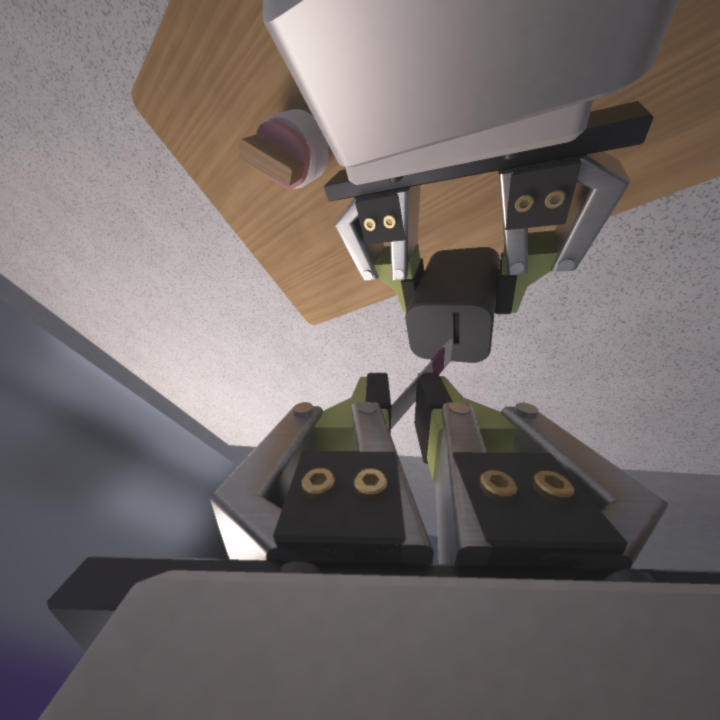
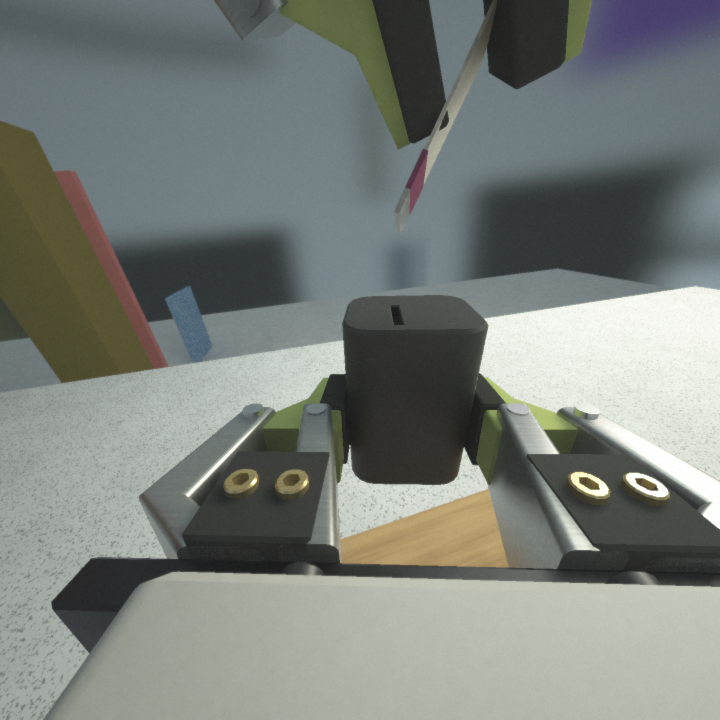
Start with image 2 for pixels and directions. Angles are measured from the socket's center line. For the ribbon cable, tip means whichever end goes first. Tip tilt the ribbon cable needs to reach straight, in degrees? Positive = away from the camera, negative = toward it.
+15°
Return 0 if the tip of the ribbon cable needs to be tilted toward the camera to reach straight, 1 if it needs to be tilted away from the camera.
1
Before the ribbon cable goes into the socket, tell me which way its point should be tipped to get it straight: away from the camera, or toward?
Away
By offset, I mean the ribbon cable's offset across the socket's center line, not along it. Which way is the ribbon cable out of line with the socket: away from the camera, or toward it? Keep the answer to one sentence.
It is out of line toward the camera.
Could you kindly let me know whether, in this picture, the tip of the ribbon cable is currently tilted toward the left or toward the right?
The tip is tilted toward the left.
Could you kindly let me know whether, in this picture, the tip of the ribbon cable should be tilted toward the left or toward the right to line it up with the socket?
The tip should be tilted toward the right.
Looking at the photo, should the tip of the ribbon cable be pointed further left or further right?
It should be pointed further right.
